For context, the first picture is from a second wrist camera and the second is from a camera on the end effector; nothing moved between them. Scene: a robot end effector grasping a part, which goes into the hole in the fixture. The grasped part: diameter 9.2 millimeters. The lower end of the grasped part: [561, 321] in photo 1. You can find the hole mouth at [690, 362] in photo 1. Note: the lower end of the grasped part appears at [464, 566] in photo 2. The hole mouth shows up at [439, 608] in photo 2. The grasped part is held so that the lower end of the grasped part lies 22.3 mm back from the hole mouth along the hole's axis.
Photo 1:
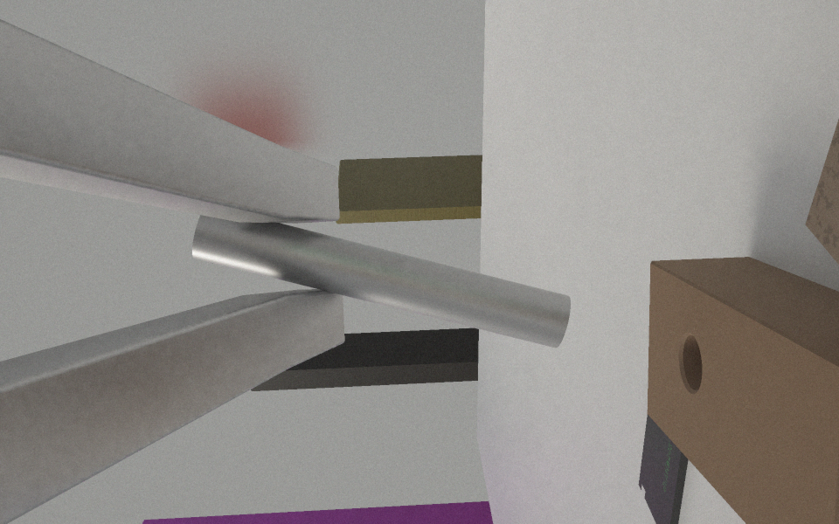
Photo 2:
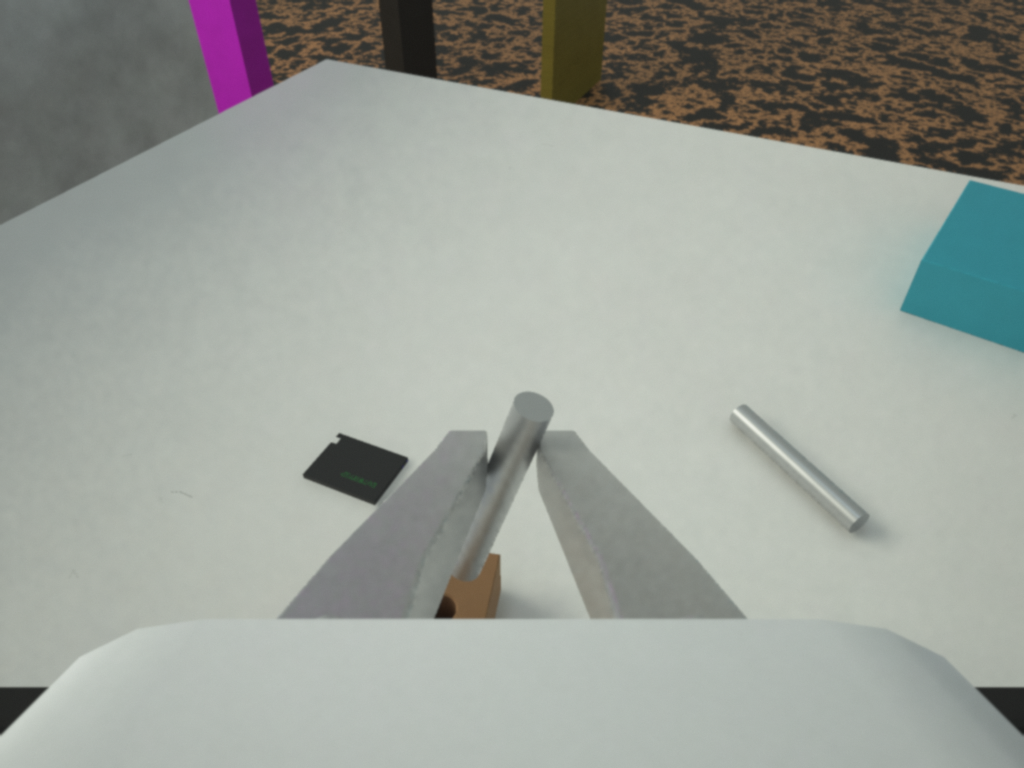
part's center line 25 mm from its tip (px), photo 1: [419, 286]
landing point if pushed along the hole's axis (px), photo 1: [690, 316]
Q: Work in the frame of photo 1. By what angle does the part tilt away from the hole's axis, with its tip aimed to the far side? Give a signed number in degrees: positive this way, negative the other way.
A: 2
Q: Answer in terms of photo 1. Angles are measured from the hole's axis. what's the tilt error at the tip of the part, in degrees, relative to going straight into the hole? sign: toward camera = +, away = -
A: -2°
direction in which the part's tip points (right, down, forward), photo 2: [-0.28, 0.72, 0.64]
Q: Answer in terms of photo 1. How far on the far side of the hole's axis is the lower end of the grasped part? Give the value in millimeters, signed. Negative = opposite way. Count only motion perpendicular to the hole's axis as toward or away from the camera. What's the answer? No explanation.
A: -2
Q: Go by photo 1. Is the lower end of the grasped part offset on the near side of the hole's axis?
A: yes
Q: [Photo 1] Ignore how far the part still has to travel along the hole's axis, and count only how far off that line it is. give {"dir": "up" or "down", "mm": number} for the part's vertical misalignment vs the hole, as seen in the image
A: {"dir": "up", "mm": 8}
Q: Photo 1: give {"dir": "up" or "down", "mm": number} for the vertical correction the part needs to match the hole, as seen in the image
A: {"dir": "down", "mm": 8}
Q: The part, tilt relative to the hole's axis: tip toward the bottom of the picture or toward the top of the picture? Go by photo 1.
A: down
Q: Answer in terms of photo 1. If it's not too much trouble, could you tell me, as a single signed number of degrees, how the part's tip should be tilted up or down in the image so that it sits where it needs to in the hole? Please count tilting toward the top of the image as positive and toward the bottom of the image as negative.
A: +16°
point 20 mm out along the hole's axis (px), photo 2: [435, 569]
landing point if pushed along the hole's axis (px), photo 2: [467, 610]
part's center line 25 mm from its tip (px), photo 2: [488, 510]
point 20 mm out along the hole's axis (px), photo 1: [575, 368]
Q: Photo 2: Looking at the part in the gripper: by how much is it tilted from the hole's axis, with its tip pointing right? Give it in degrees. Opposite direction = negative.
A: -16
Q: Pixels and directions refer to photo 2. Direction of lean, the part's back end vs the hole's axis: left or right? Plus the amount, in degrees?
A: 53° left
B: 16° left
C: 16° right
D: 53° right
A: C
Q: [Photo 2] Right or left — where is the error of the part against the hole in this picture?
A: Right
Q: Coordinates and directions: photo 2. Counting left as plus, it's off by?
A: -8 mm
